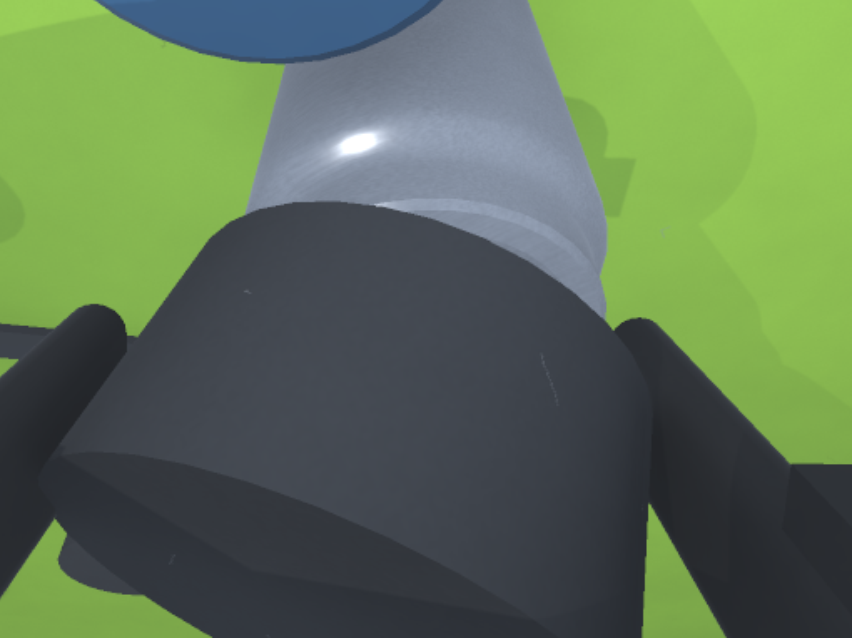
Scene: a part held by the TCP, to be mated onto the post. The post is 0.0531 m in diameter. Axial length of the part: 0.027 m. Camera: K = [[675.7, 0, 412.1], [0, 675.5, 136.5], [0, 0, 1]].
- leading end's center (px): [404, 372]
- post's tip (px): [428, 337]
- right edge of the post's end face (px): [598, 333]
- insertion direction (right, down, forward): [-0.02, -0.59, 0.81]
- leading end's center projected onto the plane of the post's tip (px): [403, 289]
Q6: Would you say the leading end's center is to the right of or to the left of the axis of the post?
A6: left
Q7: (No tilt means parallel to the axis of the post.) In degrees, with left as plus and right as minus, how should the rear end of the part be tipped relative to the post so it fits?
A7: -19°
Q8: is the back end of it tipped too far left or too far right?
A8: left
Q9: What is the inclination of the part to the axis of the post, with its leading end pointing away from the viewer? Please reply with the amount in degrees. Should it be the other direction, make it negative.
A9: -3
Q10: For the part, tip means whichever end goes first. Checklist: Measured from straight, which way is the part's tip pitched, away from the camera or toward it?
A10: The tip is pitched 3° toward the camera.
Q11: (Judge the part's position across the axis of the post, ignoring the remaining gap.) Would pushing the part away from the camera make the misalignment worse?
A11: No
